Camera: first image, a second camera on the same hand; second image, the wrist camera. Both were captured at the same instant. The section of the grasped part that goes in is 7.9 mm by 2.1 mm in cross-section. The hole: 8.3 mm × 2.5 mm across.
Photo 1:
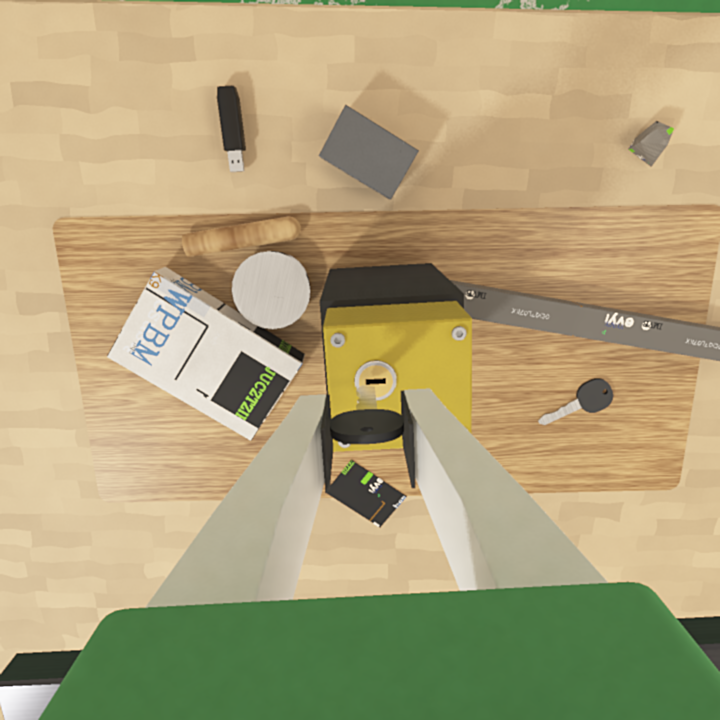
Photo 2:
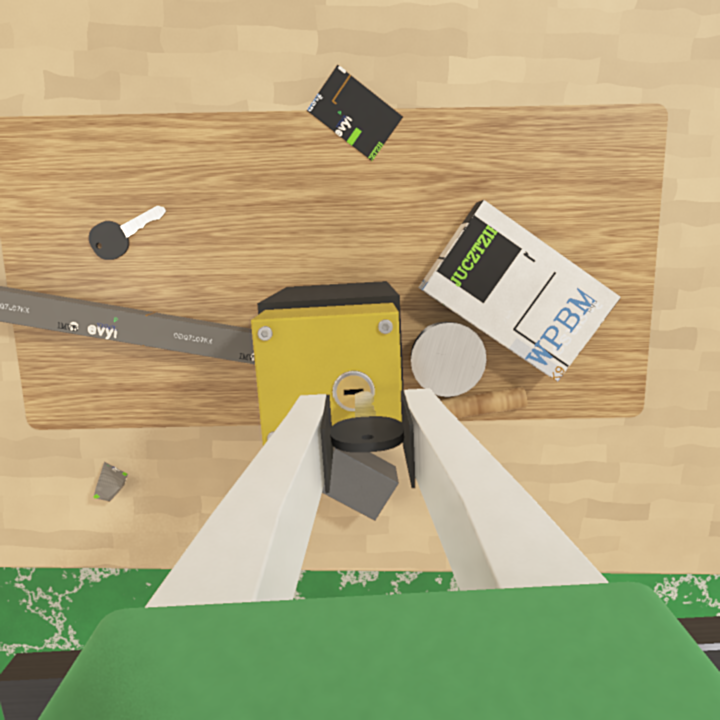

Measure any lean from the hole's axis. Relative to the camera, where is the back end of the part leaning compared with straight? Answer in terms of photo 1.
Toward the camera
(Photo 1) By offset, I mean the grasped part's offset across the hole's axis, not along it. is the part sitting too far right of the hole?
no
